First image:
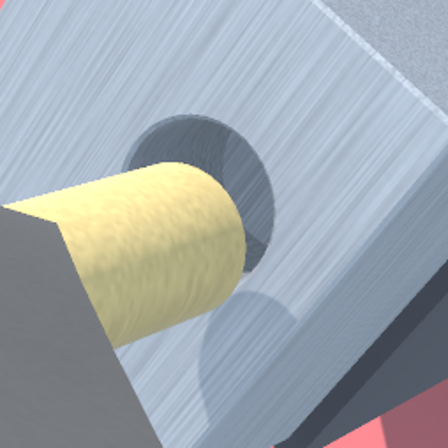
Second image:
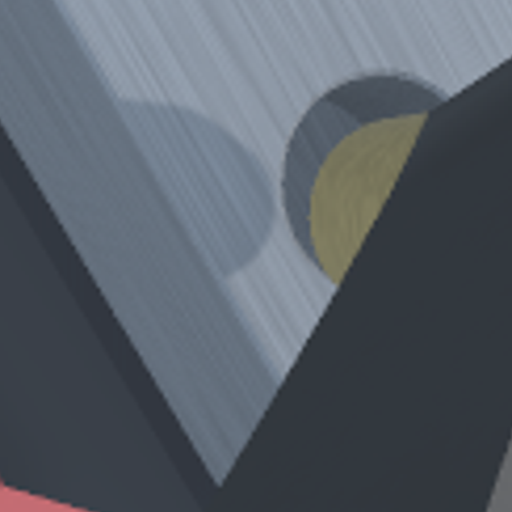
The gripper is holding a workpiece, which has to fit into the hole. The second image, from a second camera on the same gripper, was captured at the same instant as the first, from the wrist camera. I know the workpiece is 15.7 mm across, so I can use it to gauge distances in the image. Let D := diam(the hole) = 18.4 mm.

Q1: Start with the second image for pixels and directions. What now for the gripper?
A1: Move the workpiece 2.7 mm toward the top of the picture and 3.0 mm further from the camera. Then slide it straight in.
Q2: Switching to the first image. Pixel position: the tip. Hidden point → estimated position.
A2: (187, 236)
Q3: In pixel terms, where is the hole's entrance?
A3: (193, 205)
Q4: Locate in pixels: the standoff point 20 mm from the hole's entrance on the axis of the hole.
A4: (81, 240)
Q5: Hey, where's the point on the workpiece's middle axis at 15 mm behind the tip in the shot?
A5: (101, 265)
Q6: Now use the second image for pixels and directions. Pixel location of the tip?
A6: (390, 216)
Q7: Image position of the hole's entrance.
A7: (386, 183)
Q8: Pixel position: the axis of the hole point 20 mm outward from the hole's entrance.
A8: (492, 173)
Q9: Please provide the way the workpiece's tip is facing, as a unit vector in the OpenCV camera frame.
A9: [-0.52, 0.07, 0.85]
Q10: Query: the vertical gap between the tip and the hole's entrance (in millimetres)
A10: 7.0 mm
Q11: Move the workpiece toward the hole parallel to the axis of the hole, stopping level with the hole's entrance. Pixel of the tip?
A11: (356, 218)
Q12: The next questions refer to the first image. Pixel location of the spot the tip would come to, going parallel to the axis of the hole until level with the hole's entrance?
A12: (224, 224)
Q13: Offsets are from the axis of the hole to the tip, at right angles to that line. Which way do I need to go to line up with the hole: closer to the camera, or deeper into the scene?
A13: Deeper into the scene.
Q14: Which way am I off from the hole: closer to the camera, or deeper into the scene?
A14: Closer to the camera.
